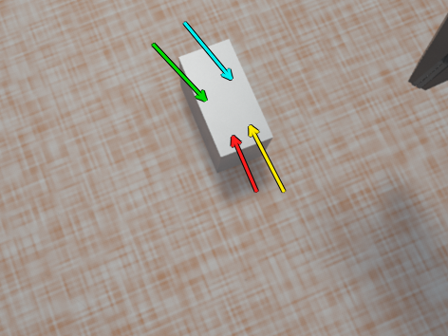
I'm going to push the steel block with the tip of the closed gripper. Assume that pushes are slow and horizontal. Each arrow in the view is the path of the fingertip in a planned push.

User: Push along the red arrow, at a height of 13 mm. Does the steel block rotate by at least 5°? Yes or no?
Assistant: No
